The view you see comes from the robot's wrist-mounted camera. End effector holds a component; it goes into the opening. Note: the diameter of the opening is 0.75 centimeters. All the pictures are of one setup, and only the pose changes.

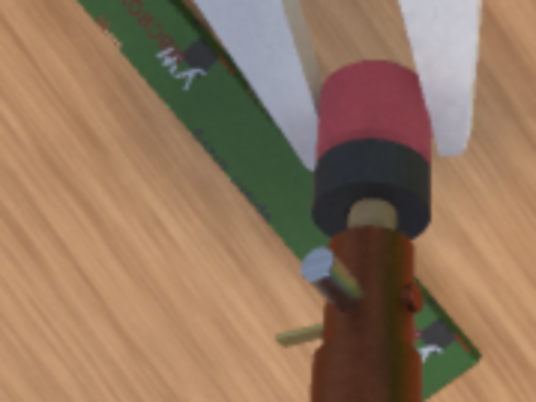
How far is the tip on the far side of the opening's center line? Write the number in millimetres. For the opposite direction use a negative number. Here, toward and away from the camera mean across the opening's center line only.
-4
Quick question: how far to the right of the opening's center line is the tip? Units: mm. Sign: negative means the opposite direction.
0
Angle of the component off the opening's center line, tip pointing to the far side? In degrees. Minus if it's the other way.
2

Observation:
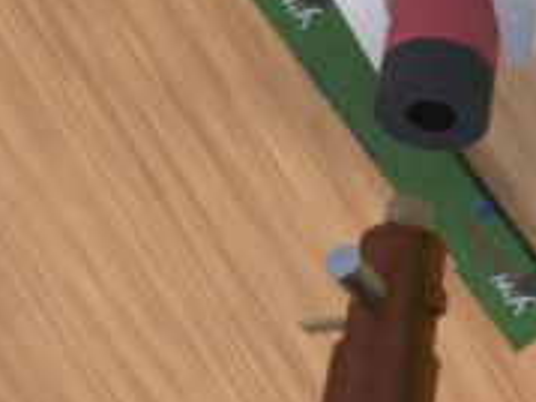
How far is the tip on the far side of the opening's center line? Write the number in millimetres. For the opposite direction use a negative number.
1
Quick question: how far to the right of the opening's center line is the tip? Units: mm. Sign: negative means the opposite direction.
-1
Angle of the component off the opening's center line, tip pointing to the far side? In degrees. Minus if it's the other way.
0

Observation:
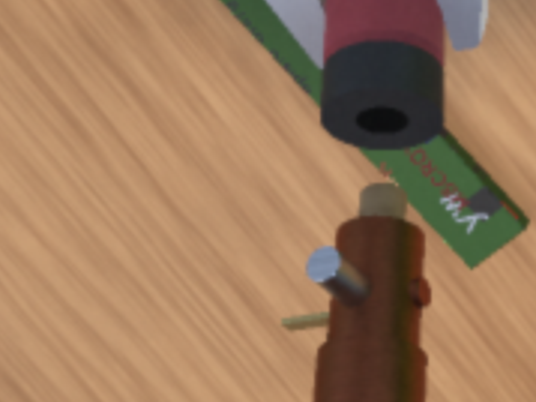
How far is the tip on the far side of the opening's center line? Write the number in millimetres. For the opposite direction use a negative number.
2
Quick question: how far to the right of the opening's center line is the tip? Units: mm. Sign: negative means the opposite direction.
0
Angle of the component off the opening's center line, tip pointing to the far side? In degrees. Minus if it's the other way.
2
